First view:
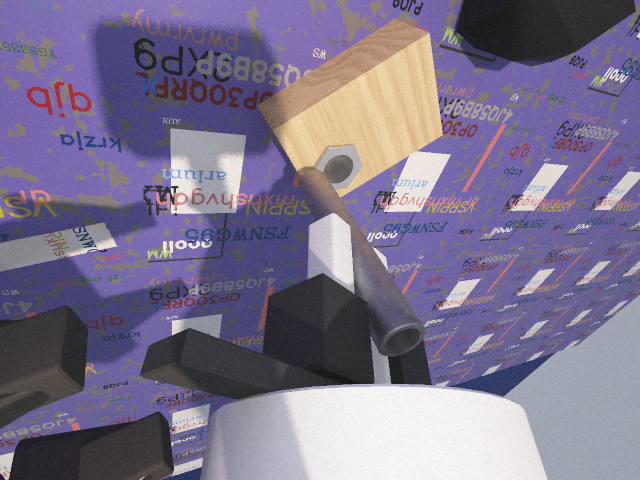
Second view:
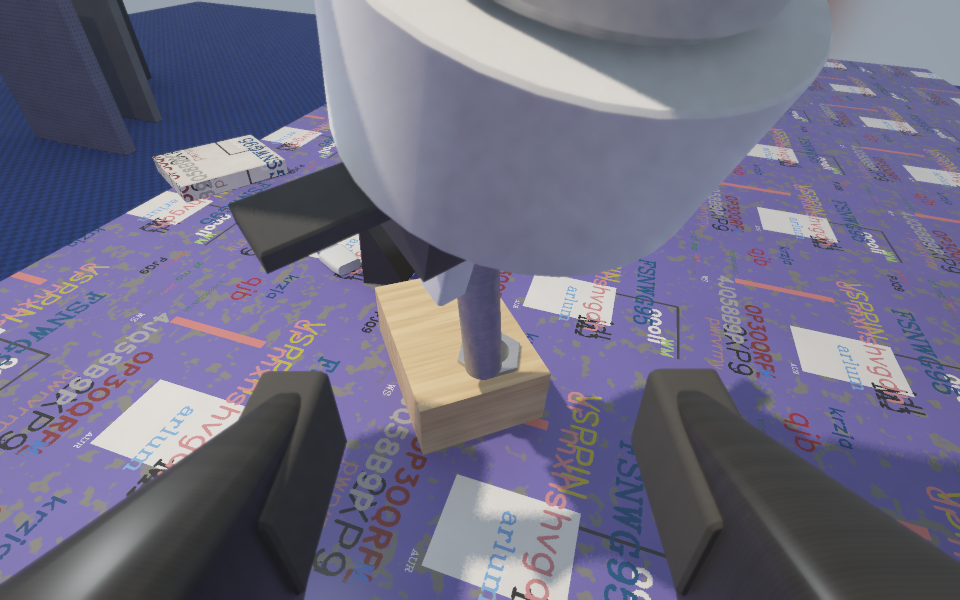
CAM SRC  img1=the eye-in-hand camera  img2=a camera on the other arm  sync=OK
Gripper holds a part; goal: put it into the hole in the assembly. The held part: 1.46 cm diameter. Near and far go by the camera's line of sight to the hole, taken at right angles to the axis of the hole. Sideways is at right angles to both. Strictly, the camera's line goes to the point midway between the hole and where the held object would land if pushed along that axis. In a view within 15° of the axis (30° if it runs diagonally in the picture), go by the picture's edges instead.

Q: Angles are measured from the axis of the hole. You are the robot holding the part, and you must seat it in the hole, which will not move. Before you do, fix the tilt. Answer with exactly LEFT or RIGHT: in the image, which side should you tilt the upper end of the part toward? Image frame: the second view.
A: RIGHT

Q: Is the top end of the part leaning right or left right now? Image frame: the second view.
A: Left

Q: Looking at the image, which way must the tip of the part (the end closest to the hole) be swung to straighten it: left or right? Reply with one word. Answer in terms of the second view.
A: left

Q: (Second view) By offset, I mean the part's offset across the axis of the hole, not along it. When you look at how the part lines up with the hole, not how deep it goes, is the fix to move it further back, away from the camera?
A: Yes

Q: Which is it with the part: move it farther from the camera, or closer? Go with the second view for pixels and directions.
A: Move it farther from the camera, 18.4 mm.

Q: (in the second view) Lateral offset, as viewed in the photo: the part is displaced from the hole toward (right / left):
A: Left

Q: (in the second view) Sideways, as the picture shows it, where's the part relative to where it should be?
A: Too far left

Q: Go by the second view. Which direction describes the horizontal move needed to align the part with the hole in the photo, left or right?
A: Right

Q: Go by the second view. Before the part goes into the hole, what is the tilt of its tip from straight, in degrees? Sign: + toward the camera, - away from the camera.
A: -5°

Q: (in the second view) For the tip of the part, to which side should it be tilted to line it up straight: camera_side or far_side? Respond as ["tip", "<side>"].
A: ["tip", "camera_side"]
